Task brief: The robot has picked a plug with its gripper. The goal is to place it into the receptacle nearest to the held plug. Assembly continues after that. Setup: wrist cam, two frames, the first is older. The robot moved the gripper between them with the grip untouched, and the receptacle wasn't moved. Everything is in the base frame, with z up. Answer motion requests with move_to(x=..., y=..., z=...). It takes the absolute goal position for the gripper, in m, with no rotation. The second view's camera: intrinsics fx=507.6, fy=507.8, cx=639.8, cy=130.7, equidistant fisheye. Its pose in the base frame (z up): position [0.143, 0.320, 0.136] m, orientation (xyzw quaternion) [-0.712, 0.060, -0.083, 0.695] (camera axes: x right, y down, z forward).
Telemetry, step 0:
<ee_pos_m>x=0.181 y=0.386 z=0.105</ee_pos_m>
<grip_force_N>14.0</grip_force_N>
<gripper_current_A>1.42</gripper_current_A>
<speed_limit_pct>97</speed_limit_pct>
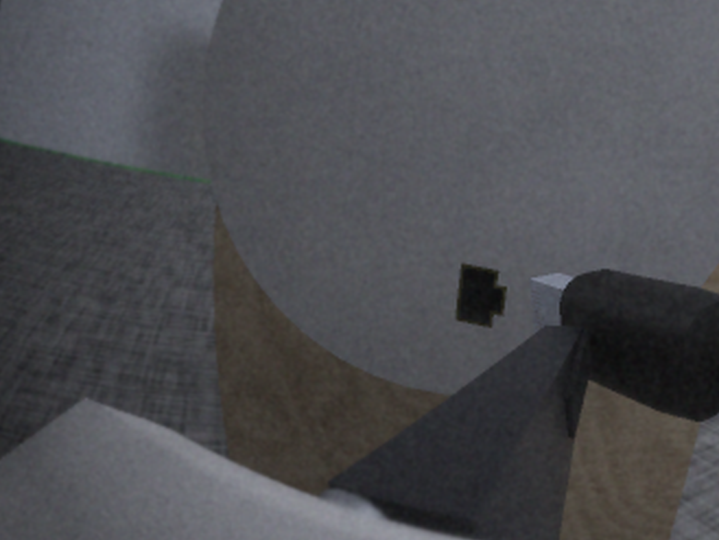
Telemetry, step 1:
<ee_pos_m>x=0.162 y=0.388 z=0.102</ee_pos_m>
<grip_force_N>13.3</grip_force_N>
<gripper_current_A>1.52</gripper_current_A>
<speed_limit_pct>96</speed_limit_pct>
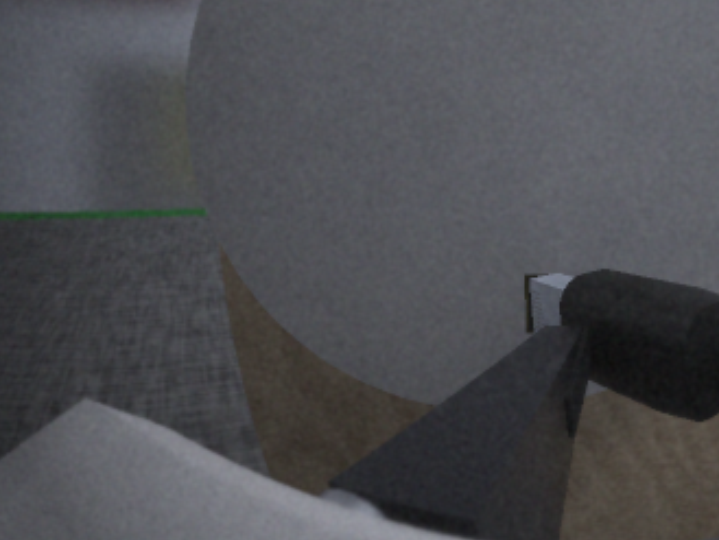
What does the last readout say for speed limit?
96%
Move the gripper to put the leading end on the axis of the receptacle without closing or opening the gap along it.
move_to(x=0.162, y=0.388, z=0.099)
